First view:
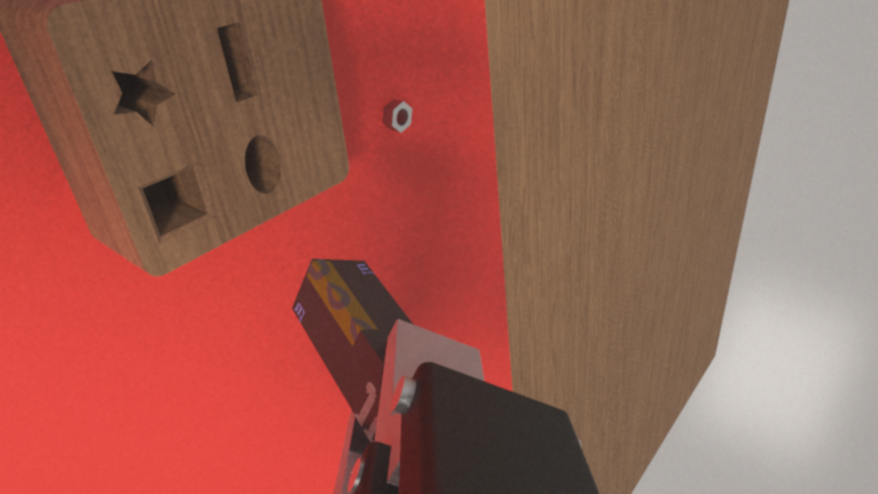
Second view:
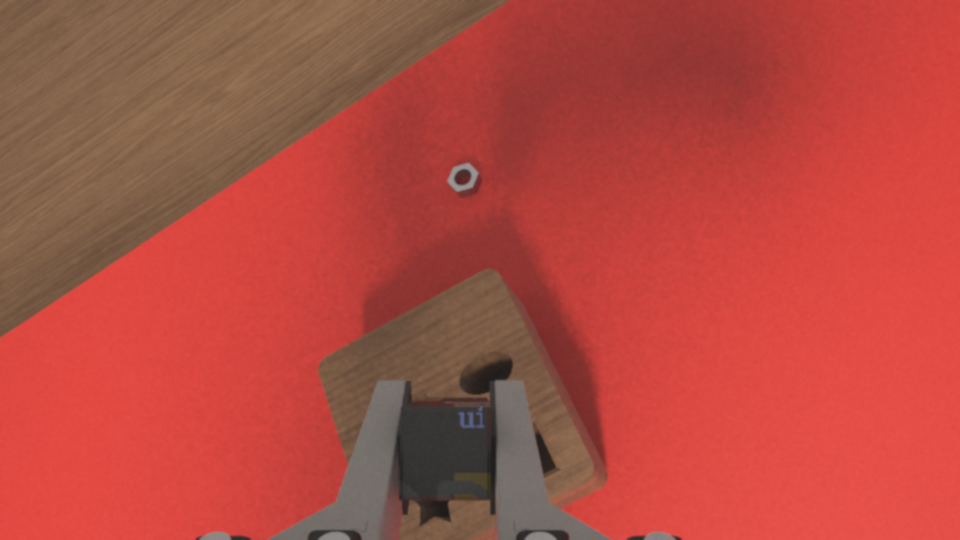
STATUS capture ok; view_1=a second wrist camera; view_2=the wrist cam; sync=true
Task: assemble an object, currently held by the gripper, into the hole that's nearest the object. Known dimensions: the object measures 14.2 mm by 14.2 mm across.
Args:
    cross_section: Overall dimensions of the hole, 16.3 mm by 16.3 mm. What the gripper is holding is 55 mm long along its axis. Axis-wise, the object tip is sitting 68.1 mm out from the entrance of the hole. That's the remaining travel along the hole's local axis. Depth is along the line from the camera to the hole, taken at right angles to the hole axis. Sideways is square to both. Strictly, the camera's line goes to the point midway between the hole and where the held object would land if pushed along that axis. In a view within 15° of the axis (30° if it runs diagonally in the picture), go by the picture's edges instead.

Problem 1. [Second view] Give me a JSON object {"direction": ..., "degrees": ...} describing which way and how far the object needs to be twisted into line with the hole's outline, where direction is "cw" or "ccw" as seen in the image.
{"direction": "ccw", "degrees": 26}
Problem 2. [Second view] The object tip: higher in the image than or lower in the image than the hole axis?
Lower
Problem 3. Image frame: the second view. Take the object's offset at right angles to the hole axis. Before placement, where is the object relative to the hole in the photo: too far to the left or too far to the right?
It's too far to the right.
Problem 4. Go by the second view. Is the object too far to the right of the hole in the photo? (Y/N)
Y
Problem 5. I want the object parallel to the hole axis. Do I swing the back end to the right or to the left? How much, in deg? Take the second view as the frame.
Left, 17°
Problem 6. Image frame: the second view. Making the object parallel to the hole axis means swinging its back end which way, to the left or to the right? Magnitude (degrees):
Left, 17°
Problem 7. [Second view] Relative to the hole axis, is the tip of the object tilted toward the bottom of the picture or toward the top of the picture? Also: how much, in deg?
Up, 12°
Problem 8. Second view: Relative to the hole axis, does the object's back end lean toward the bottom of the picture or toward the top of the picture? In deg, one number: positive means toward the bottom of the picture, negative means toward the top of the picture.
12
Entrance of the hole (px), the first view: (179, 203)
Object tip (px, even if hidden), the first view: (327, 282)
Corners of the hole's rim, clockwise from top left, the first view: (144, 189), (195, 168), (210, 215), (163, 238)
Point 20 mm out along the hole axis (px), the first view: (216, 221)
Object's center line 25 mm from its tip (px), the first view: (376, 355)
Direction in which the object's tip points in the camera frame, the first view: [-0.53, -0.57, 0.63]
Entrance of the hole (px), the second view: (522, 454)
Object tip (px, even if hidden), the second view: (457, 428)
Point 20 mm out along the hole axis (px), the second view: (506, 447)
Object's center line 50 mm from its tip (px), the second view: (446, 450)
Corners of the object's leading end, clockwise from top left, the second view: (430, 400), (484, 400), (484, 456), (429, 456)
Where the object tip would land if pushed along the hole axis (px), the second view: (525, 457)
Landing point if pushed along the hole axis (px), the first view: (176, 205)
